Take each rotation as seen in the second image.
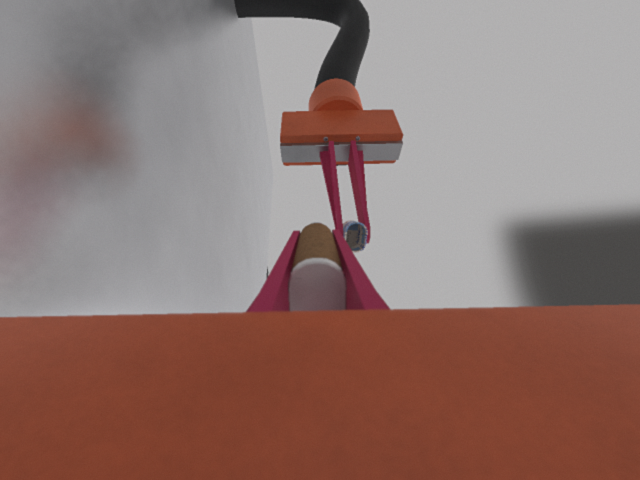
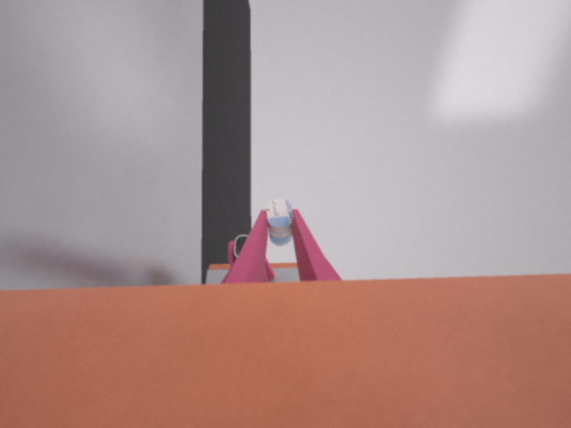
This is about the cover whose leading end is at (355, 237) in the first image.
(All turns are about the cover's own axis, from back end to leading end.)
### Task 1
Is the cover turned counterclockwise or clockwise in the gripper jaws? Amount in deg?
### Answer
counterclockwise, 6 degrees
